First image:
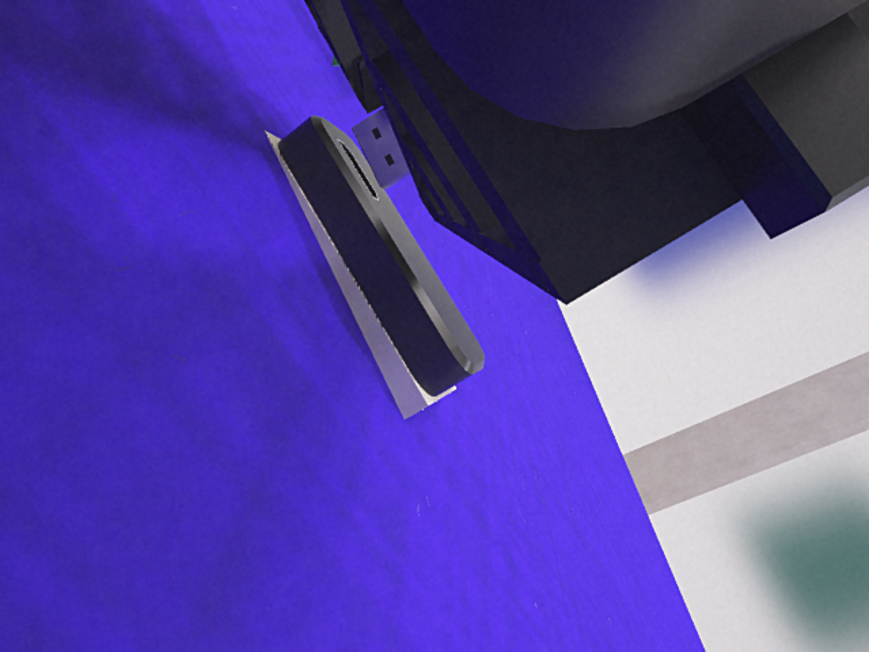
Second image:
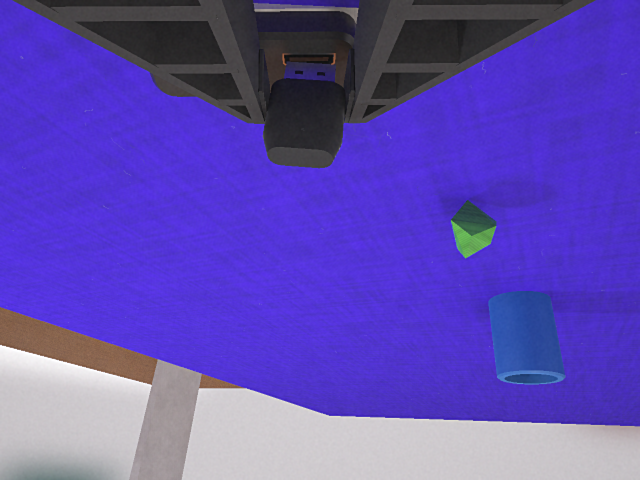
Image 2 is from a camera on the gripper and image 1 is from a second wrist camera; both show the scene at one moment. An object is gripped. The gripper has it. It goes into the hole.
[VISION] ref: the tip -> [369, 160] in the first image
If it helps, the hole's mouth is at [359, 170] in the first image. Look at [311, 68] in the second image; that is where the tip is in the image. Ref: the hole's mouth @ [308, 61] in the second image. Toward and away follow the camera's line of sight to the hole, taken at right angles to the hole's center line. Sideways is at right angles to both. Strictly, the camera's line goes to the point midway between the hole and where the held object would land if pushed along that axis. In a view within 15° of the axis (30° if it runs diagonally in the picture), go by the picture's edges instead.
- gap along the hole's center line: 2.9 mm
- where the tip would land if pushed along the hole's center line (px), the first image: [358, 168]
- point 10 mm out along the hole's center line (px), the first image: [398, 141]
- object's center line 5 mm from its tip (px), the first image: [389, 147]
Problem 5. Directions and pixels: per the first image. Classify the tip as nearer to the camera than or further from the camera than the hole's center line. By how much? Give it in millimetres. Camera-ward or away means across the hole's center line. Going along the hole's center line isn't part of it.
0.5 mm further
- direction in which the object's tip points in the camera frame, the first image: [-0.86, 0.44, 0.26]
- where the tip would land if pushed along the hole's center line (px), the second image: [311, 61]
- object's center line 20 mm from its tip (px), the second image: [304, 121]
